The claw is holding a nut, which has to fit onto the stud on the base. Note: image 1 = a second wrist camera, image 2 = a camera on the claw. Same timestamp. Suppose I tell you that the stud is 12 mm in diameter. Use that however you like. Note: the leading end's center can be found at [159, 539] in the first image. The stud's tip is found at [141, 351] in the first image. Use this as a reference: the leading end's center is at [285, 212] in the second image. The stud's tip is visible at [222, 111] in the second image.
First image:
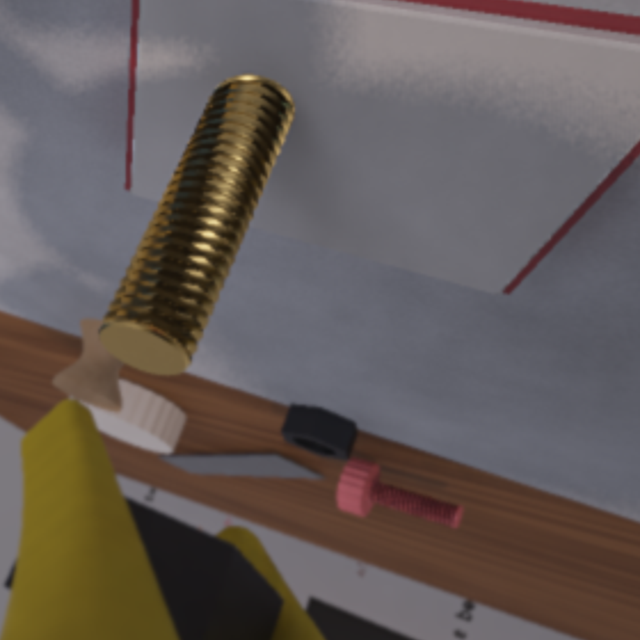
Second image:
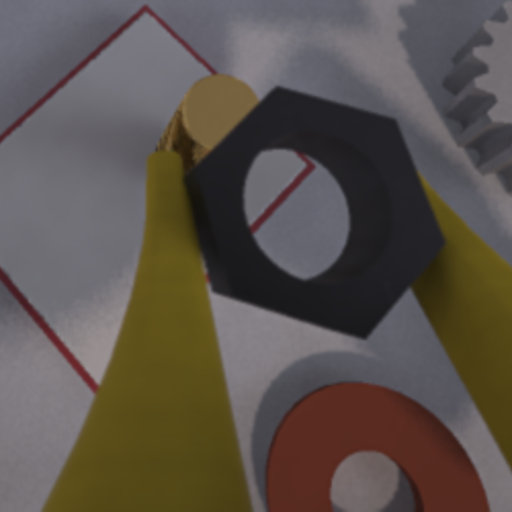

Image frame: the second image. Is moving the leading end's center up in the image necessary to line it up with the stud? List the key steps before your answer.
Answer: Leading end at [285, 212], stud at [222, 111]
Gap along the axis ≈ 23.2 mm
Pushed straight on, it lands at [237, 225]
Its miss has a component of 113.8 px down in the image
Scale that way ≈ 7.26 px/mm
Offset = 113.8 / 7.26 = 15.7 mm
Final answer: yes
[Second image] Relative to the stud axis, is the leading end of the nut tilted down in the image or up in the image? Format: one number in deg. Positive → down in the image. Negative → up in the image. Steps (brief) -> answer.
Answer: Leading end at [285, 212]
10 mm back along its center line: [317, 204]
If it were straight, that would be at [317, 204]
The difference has a component of 0.0 px up in the image
At about 11.81 px/mm, that's 0.0 / 11.81 = 0.0 mm
Its back end leans asin(0.0 / 10) = 0° that way
Final answer: 0
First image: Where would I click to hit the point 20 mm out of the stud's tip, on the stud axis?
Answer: [75, 496]
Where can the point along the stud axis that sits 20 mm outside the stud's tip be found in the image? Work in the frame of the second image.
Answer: [255, 74]
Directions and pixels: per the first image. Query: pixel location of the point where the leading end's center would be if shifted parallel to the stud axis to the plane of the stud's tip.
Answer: [241, 333]
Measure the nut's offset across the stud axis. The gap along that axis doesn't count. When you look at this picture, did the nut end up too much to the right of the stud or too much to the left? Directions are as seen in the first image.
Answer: right
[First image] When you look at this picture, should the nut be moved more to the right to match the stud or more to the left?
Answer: left
